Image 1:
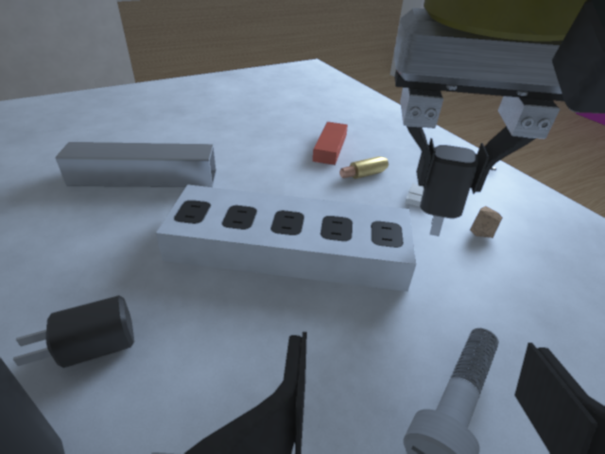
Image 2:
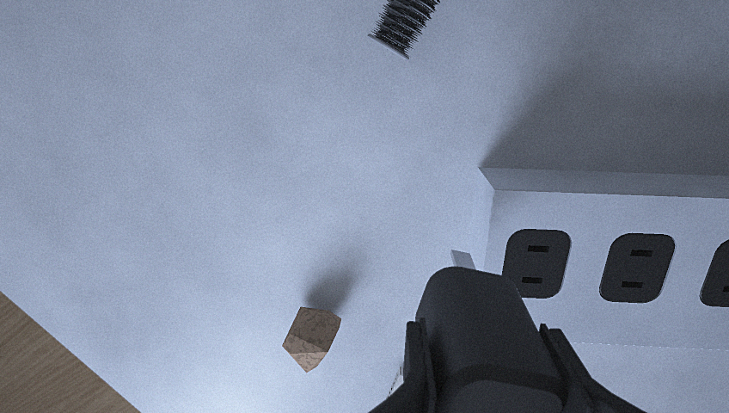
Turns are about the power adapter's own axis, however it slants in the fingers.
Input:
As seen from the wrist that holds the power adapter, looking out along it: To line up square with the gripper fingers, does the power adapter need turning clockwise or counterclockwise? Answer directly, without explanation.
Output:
counterclockwise

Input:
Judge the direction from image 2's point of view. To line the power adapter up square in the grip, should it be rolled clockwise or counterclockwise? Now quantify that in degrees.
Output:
12° counterclockwise

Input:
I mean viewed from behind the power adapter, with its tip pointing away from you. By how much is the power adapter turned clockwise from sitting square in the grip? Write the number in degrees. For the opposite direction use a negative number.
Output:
12

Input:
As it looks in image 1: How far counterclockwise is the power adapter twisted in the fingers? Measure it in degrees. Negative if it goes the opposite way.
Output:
-12
